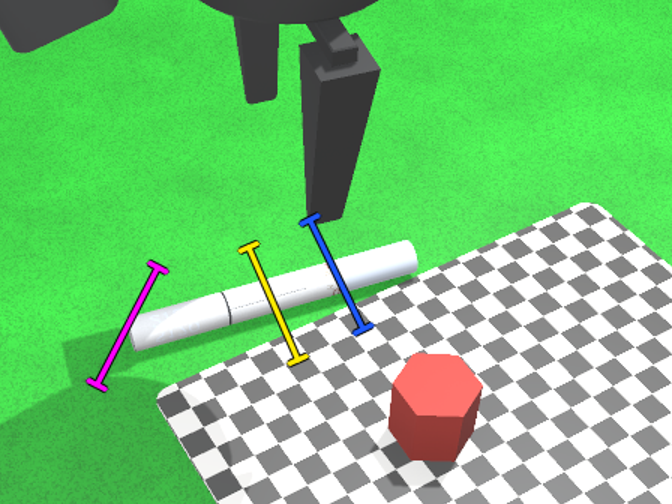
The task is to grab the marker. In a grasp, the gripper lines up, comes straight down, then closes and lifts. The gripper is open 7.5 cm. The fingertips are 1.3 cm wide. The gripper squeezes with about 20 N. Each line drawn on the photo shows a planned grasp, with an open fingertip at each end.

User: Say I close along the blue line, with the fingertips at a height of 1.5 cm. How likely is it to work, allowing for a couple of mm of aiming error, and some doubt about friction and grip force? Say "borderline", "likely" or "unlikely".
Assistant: unlikely
